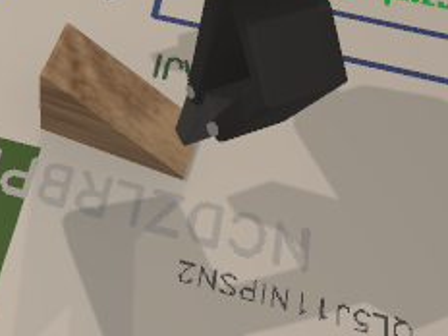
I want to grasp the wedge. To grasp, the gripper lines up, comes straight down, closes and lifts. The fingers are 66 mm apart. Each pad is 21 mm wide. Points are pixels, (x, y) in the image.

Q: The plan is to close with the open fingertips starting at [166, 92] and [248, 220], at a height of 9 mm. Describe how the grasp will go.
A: A finger hits the wedge on the way in.
